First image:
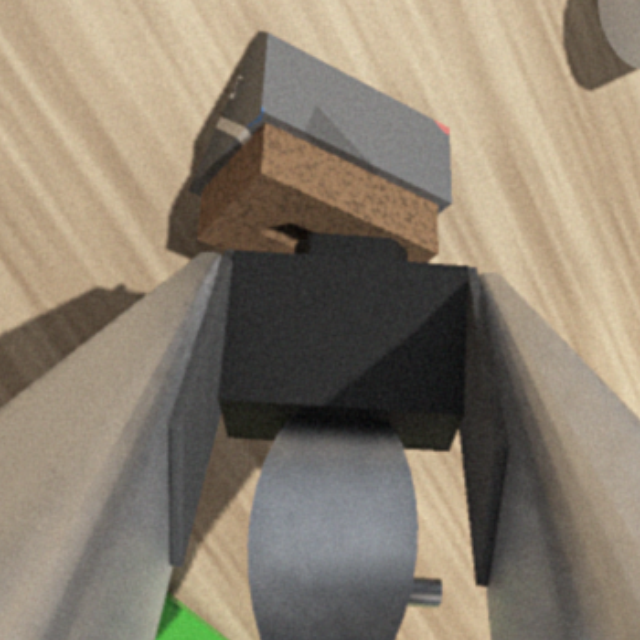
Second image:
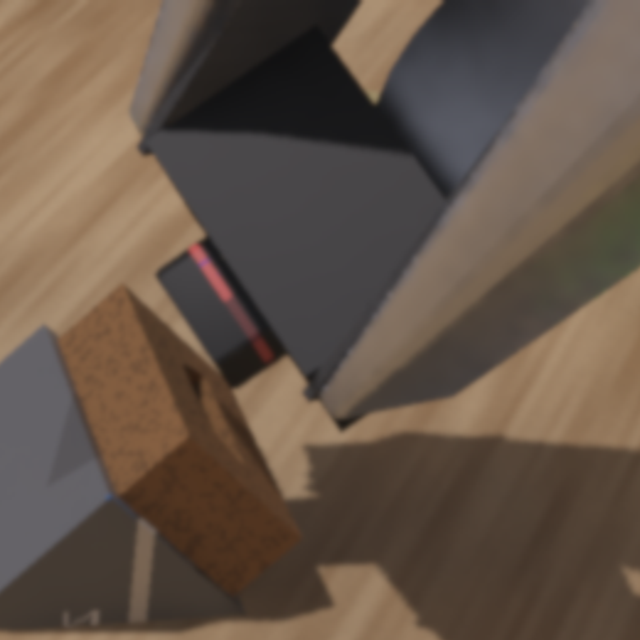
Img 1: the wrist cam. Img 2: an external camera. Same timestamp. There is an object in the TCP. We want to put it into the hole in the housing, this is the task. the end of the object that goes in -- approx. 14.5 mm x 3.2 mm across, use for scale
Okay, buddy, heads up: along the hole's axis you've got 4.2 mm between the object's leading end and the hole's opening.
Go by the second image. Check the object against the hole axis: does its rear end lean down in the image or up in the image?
Down

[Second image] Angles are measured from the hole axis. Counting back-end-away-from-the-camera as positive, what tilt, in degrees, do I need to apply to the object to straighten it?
-10 degrees

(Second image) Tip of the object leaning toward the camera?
Yes

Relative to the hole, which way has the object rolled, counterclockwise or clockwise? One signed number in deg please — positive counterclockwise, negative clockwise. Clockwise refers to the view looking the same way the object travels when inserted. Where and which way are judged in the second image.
33

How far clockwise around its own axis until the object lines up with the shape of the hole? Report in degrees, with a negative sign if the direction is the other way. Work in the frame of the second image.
33

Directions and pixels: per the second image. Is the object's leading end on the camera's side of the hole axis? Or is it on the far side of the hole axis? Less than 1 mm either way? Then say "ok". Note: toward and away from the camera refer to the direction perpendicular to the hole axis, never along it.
Camera's side

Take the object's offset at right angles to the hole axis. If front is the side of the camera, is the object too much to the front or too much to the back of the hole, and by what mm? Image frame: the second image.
Too much to the front, 5 mm.
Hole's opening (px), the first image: [318, 246]
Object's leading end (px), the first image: [352, 240]
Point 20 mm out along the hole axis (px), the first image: [312, 375]
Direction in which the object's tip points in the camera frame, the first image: [0.05, -0.93, 0.36]
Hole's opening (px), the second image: [210, 407]
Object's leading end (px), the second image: [188, 326]
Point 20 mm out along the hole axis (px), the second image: [374, 267]
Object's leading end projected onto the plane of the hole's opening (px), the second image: [154, 356]
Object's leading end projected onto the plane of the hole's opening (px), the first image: [352, 214]
